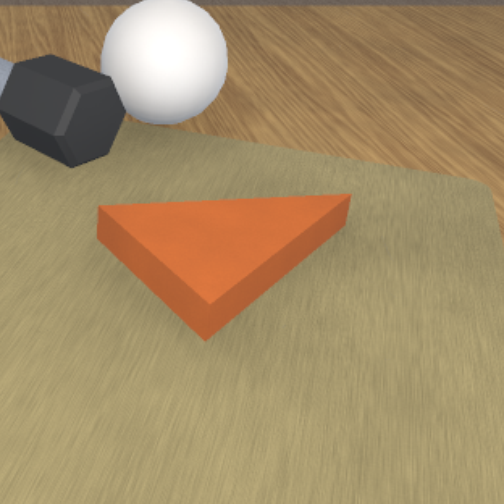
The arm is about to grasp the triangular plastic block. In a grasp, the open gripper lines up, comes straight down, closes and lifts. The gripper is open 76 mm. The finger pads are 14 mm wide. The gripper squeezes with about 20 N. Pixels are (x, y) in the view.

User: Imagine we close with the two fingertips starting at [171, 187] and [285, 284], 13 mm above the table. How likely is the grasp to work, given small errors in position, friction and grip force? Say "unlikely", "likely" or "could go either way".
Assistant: could go either way
